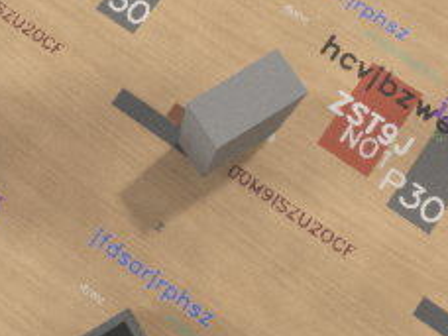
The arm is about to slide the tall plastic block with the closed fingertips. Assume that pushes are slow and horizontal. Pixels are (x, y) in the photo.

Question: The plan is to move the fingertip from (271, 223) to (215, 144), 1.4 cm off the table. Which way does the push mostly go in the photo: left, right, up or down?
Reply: up

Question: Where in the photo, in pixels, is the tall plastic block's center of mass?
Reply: (236, 119)

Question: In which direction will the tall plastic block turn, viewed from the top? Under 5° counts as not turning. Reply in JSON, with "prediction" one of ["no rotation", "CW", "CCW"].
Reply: {"prediction": "CW"}
